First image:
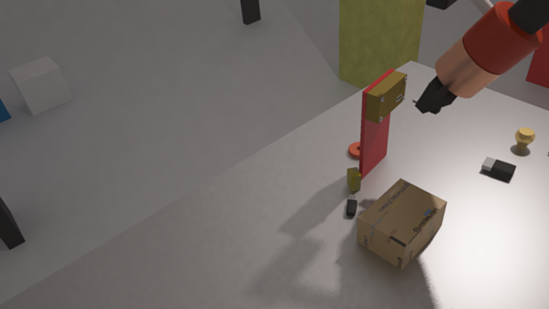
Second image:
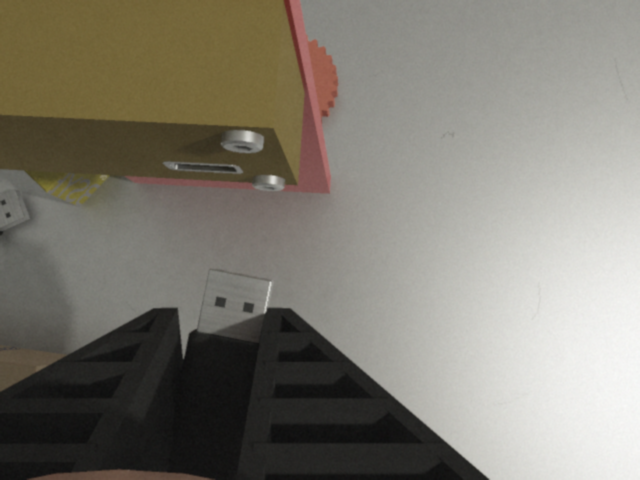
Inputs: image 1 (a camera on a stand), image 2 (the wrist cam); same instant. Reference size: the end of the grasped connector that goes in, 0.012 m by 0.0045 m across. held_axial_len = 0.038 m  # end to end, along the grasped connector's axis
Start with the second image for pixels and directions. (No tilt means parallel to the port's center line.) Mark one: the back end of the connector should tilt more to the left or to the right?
right
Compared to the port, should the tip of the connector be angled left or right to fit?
Left.
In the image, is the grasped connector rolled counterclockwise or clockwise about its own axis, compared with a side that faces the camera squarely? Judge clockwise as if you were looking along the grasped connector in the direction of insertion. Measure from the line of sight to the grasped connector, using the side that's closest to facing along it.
Counterclockwise
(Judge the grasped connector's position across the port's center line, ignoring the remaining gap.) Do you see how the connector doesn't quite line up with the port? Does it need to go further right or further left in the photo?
It needs to go further left.
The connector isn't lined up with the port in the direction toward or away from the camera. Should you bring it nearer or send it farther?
Farther
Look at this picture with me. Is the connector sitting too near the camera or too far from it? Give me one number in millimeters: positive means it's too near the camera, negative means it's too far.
+2 mm
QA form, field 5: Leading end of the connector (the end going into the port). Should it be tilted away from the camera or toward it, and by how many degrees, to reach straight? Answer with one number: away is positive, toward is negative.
6°
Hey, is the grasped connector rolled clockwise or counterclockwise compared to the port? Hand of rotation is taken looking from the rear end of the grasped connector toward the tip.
Clockwise
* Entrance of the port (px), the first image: (399, 97)
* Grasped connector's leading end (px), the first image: (415, 99)
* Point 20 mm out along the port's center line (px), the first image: (411, 102)
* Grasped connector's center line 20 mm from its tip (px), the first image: (427, 105)
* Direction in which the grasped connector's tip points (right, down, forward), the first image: [-0.66, -0.50, 0.56]
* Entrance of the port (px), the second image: (203, 167)
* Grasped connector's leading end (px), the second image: (241, 274)
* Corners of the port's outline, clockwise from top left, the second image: (167, 162), (233, 166), (238, 172), (174, 168)
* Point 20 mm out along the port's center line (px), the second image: (194, 270)
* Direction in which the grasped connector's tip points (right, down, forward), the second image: [0.19, -0.98, 0.03]
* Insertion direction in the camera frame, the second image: [0.07, -0.99, 0.12]
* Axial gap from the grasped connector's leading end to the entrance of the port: 0.020 m
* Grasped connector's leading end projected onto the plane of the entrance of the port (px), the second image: (250, 169)
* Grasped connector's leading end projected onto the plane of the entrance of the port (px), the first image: (402, 94)
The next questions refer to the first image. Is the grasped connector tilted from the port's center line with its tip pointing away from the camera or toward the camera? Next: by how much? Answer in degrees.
4° away
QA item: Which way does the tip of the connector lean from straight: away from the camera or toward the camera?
The tip leans 4° away from the camera.
